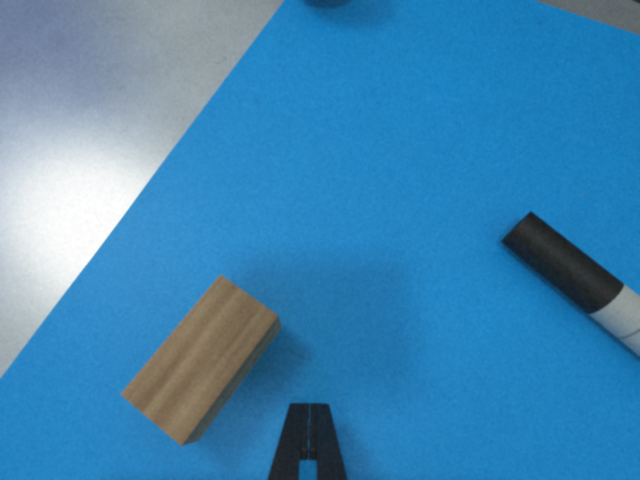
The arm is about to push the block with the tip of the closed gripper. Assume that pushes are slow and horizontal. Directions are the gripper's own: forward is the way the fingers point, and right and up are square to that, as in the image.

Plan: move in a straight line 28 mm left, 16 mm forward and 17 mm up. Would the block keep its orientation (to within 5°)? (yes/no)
no
